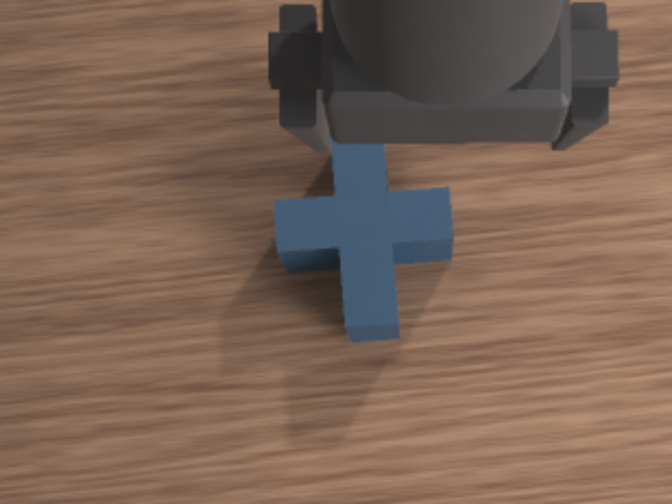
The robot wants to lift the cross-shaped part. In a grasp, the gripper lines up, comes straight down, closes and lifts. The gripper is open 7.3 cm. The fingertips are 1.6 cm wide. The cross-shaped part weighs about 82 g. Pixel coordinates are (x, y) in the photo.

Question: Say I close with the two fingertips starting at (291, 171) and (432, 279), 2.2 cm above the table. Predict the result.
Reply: It's held firmly, and lifts cleanly.
